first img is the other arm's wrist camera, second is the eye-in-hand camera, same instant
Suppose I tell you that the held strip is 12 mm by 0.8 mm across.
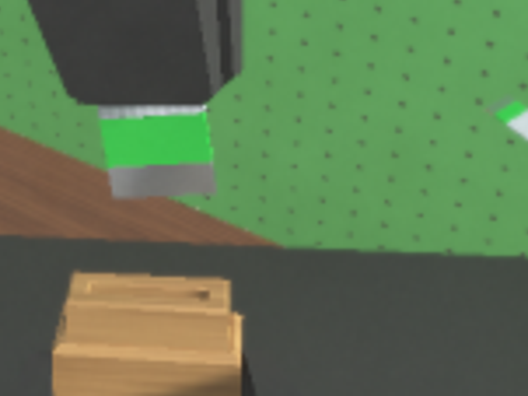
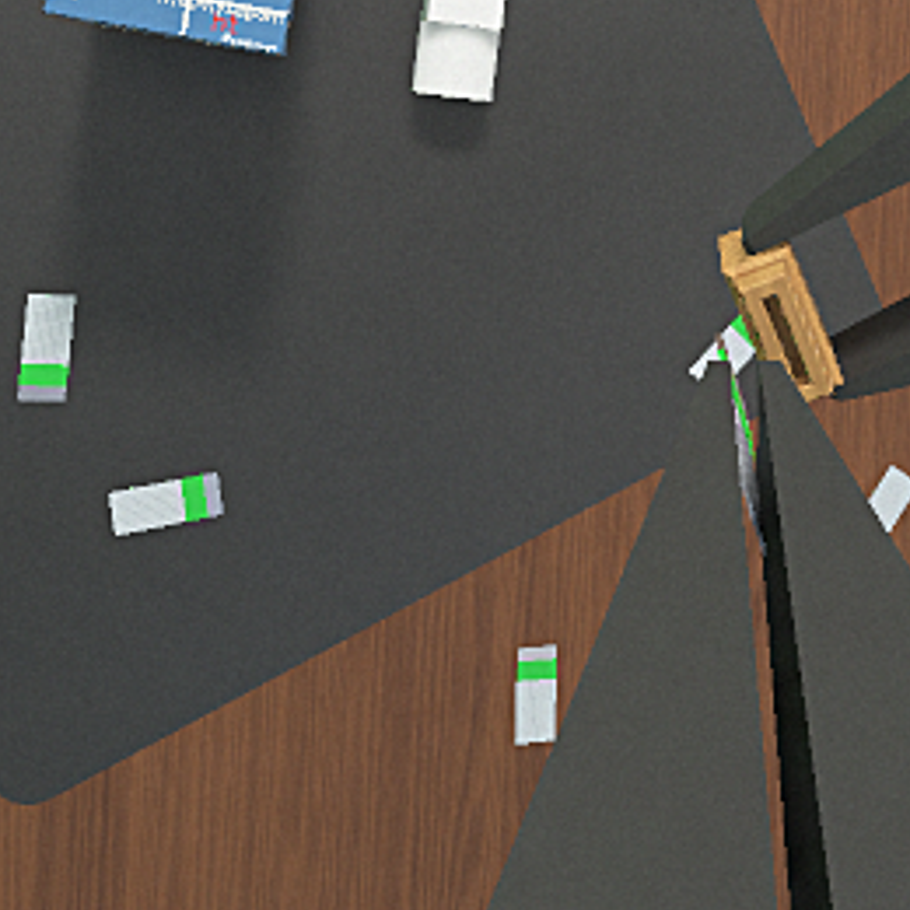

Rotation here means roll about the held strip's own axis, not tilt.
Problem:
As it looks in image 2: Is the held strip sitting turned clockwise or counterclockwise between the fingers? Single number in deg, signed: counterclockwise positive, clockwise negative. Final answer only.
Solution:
16

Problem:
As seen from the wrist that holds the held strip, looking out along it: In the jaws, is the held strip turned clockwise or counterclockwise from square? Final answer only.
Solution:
counterclockwise

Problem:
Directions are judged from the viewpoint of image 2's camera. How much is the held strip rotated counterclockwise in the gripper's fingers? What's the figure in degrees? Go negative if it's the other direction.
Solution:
16

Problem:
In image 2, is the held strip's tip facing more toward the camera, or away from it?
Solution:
away
